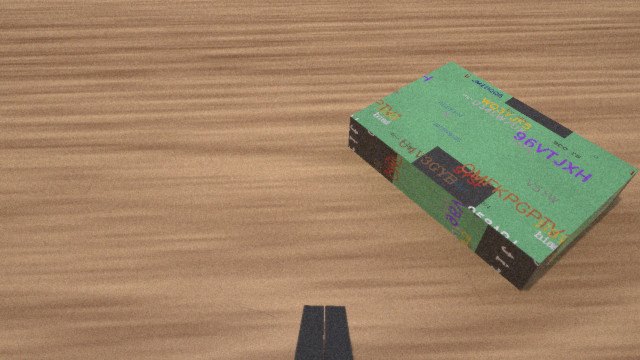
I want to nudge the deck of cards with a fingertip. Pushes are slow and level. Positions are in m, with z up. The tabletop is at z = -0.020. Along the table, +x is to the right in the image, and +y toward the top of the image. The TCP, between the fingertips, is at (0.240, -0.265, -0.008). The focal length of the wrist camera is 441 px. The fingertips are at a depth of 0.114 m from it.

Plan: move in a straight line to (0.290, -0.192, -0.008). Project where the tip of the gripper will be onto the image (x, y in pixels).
(458, 148)

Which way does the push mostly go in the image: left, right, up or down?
up

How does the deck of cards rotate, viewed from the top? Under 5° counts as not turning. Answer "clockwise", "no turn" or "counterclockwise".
clockwise
